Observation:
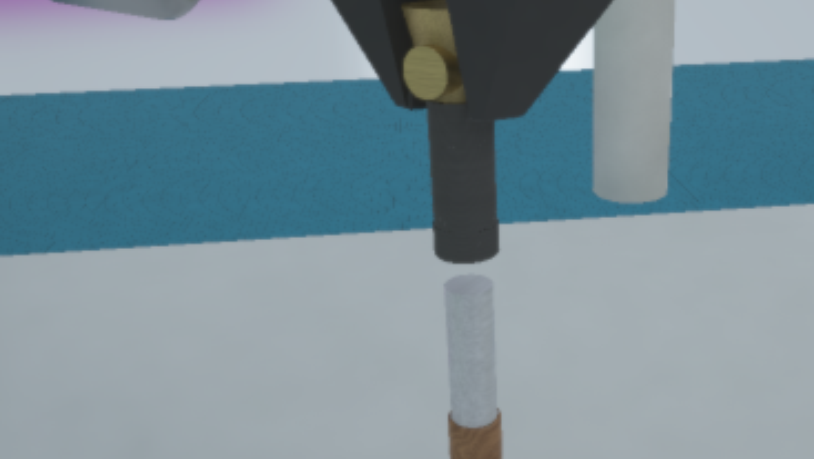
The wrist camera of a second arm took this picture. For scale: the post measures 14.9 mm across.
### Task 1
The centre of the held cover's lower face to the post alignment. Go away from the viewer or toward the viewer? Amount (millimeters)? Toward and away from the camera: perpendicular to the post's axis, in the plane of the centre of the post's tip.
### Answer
Away, 0.1 mm

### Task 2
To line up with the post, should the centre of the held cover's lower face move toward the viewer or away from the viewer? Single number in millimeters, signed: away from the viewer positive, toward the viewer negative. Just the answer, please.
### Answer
0.1

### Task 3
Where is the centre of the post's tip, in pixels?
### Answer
(468, 284)

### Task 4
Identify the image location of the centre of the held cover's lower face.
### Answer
(467, 251)

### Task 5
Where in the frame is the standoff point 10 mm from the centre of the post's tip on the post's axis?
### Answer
(467, 254)

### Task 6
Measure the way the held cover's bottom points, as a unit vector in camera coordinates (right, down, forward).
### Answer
[0.02, 0.93, 0.36]

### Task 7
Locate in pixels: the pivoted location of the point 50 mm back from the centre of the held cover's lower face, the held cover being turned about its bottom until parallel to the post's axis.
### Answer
(459, 85)

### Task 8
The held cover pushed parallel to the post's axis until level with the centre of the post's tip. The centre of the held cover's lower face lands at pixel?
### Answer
(468, 284)
